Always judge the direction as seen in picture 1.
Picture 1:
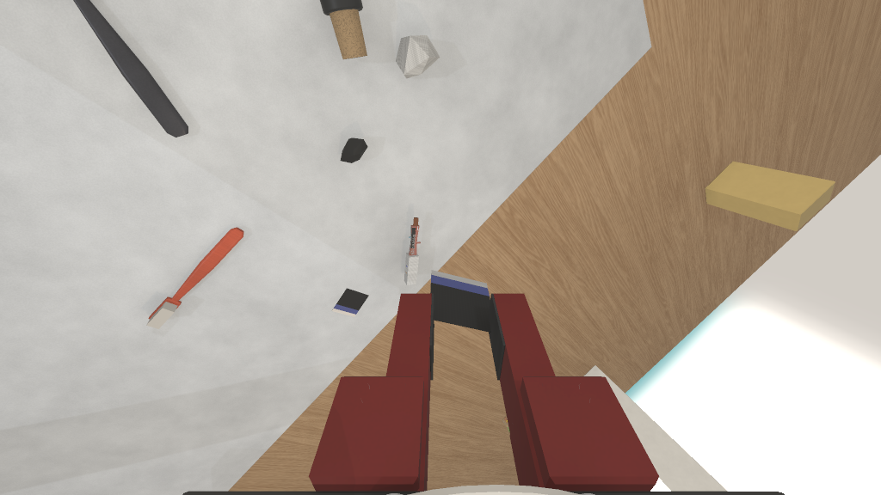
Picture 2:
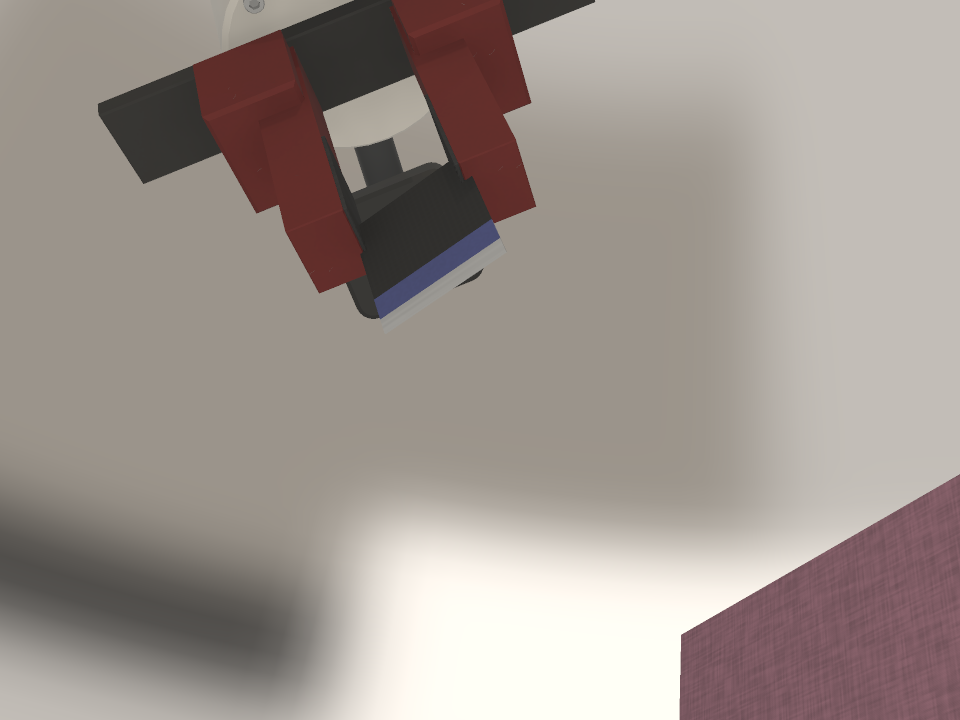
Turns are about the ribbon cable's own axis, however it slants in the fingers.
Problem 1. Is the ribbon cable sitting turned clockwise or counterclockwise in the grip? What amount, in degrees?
Clockwise, 17 deg
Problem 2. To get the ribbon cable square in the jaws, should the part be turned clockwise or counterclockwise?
Counterclockwise
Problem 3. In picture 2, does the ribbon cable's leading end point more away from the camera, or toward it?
Toward
